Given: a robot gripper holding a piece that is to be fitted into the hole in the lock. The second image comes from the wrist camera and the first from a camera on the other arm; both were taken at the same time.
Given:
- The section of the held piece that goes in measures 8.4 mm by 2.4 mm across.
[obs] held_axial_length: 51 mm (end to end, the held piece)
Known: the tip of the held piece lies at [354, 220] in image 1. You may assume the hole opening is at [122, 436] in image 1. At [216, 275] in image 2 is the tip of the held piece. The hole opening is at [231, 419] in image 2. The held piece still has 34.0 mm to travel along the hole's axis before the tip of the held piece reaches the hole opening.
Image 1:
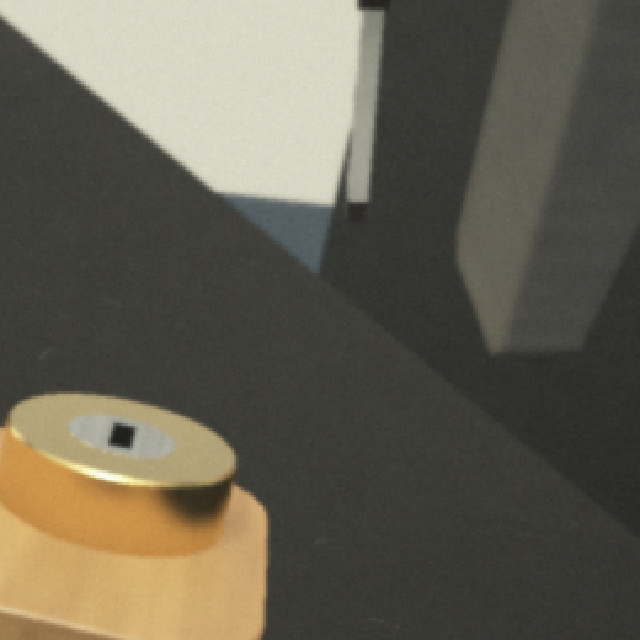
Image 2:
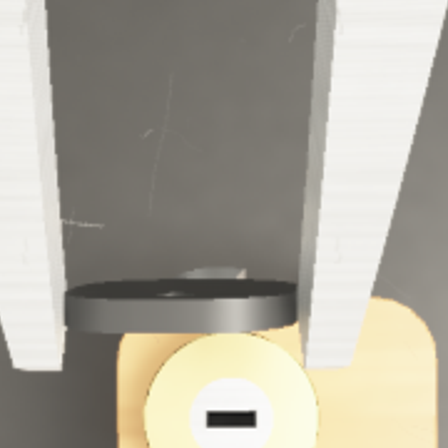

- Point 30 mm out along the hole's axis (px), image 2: [232, 435]
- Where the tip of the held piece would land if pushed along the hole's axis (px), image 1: [298, 469]
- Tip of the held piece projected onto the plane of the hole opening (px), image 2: [218, 285]
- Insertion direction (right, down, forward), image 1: [-0.16, 0.96, 0.24]
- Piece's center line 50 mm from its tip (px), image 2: [169, 315]
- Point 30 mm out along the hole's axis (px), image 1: [165, 218]
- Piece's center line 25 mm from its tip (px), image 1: [370, 22]
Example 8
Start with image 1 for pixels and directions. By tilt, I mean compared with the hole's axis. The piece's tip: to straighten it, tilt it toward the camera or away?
Away, by 5°.
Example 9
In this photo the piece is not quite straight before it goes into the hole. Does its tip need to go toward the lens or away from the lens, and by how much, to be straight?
Away from the lens, 5°
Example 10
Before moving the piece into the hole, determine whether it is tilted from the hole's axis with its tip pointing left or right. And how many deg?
Right, 7 degrees
